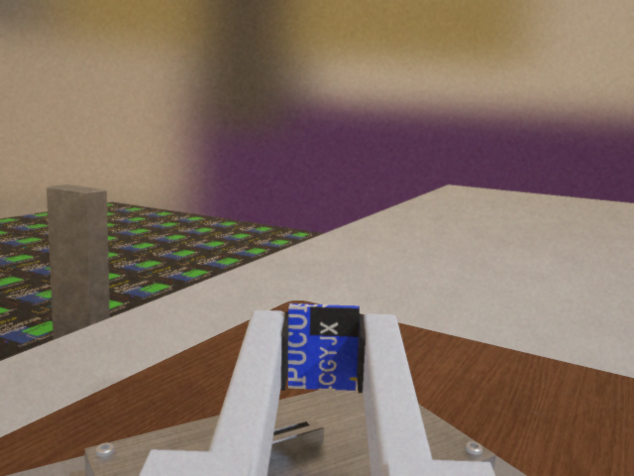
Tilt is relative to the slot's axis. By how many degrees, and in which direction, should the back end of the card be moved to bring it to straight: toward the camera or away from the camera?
5°, away from the camera
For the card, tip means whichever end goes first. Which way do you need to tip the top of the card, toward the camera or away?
away
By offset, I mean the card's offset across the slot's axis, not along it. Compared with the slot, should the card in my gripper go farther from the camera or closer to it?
It should go closer to the camera.
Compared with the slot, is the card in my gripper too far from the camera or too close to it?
It's too far from the camera.
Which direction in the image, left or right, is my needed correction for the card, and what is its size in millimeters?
Left, 14.3 mm
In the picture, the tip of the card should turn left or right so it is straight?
left
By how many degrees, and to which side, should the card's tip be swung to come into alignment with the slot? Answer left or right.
2 degrees, left
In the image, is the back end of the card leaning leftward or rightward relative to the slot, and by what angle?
Leftward, 2°
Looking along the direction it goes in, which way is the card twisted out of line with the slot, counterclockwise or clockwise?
It's twisted 34° clockwise out of line.
